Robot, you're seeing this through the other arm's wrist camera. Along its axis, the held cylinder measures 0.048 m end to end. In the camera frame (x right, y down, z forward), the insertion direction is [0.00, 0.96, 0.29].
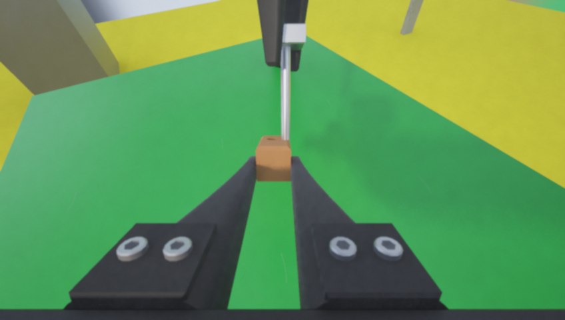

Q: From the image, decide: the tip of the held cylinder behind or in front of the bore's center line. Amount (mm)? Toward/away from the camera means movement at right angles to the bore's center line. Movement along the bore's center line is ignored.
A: Unclear from this view: probably between 7.0 mm in front and 4.0 mm behind. I'd look again from closer, or from another side.

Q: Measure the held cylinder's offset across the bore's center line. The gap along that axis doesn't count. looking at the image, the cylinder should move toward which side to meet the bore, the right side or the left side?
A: the left side

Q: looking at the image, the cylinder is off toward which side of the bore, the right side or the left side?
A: the right side

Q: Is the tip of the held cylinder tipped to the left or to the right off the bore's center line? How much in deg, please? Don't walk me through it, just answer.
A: 0°

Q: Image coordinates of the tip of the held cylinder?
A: [285, 139]

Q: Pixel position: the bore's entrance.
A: [272, 138]

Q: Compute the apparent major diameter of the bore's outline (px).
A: 11 px

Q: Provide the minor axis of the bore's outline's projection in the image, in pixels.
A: 2 px

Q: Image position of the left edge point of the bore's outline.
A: [266, 138]

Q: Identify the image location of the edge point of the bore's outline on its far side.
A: [272, 137]

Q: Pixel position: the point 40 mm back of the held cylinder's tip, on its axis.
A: [285, 49]

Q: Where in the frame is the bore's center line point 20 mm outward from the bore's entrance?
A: [271, 97]

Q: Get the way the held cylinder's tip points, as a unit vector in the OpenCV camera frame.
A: [0.00, 0.95, 0.30]
